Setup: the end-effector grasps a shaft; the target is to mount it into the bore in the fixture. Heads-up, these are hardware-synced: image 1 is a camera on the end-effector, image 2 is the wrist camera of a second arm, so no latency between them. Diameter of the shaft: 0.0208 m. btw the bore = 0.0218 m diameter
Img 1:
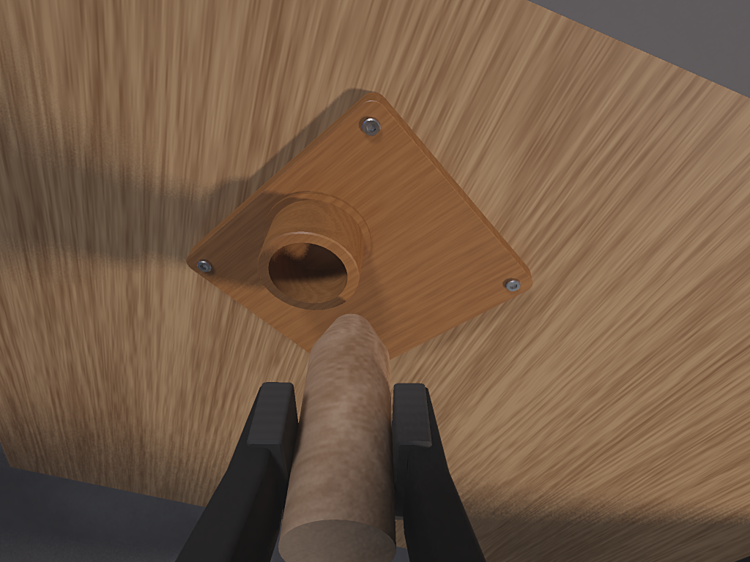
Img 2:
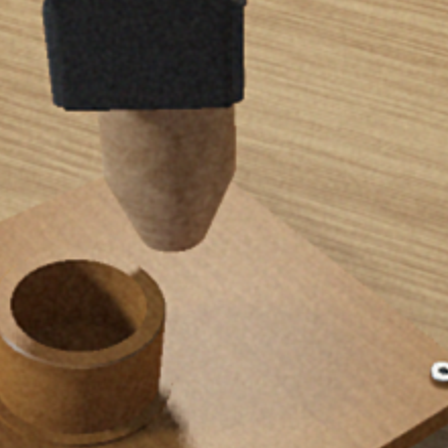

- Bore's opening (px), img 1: (308, 274)
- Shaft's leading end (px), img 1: (351, 328)
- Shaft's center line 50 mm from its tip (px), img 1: (341, 495)
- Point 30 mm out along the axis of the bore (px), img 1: (285, 360)
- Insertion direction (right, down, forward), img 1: [0.07, -0.66, 0.75]
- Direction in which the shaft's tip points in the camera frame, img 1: [0.00, -0.57, 0.82]
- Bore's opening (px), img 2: (78, 304)
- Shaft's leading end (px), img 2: (173, 232)
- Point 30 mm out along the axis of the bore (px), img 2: (82, 152)
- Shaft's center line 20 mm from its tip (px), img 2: (167, 125)
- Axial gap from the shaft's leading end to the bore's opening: 6.2 mm
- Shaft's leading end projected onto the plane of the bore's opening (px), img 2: (170, 261)
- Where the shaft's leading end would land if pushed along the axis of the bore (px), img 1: (353, 313)
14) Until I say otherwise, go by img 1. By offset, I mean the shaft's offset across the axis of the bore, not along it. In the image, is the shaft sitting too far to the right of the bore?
Yes
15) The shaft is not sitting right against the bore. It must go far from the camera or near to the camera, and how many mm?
Near to the camera, by 11.4 mm.
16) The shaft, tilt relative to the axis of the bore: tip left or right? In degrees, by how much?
Left, 2 deg
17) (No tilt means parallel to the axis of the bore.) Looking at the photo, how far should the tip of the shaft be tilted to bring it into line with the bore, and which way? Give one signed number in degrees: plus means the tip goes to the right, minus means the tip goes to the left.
2°
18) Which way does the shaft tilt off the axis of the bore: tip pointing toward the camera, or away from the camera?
Away
